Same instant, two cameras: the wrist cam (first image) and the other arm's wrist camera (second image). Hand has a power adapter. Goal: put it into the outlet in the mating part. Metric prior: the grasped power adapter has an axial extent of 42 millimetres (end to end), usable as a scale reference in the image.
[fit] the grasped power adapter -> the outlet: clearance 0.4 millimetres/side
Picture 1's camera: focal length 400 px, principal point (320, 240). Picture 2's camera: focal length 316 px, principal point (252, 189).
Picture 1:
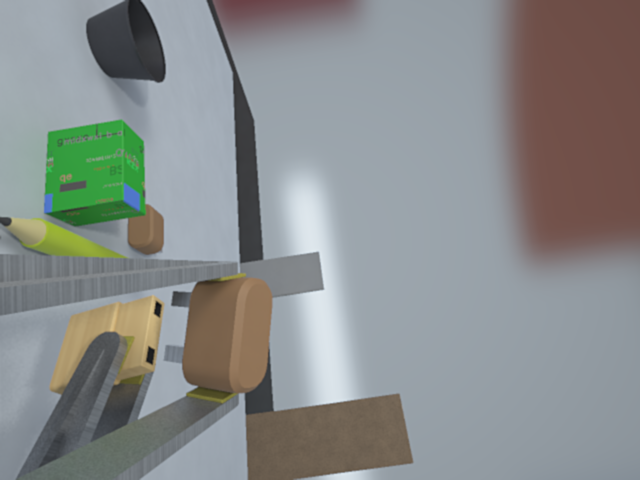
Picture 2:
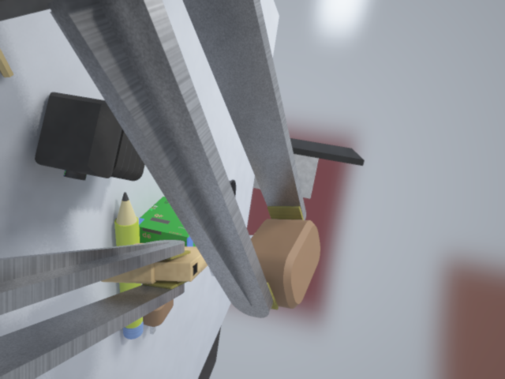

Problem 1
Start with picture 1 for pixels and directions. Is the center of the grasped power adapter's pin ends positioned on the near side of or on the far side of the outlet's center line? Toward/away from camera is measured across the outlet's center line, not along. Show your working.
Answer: Picture 1: leading end at (170, 325), outlet at (154, 331)
Picture 2: leading end at (224, 253), outlet at (202, 262)
Let g be the gap along the axis, d the offset away from picture 1's camera, and s the offset downward in picture 1
s ≈ -0.7 mm
In picture 1 it looks 6.6 mm out along the axis: 0.82 g + 0.58 d = 6.6
In picture 2 it looks -4.6 mm across the axis (down is positive): 0.67 d + 0.74 s = -4.6
Solving: g = 12.4 mm, d = -6.1 mm
Final answer: near side
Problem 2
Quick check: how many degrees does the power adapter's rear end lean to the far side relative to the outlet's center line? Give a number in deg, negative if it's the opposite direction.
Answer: -12
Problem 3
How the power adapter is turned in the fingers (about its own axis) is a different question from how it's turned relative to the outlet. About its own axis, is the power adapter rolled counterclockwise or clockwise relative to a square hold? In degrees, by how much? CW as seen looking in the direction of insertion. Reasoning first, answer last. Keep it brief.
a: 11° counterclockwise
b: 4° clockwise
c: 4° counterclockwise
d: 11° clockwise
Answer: Across its leading end, its midline runs from (166, 360) to (175, 291)
Square in the fingers, that would run from (171, 358) to (170, 291)
So it's rolled about 11° clockwise
Final answer: d
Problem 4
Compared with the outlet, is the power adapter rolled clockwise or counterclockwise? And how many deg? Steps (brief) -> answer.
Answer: Across its leading end, its midline runs from (166, 360) to (175, 291)
Matched to the outlet, that would run from (156, 358) to (184, 294)
So it's rolled about 23° counterclockwise
Final answer: counterclockwise, 23°
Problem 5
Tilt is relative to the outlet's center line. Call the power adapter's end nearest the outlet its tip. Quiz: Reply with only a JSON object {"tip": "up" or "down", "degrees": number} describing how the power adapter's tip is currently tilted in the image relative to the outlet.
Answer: {"tip": "up", "degrees": 16}
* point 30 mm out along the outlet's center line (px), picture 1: (215, 314)
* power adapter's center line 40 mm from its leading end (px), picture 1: (252, 334)
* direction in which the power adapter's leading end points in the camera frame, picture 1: [-0.92, 0.00, 0.40]
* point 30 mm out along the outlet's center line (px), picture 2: (261, 264)
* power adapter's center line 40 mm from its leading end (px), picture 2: (302, 261)
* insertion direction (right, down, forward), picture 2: [-0.99, 0.01, 0.15]
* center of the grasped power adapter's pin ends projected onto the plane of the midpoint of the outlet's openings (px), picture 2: (200, 253)
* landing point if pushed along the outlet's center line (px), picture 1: (145, 332)
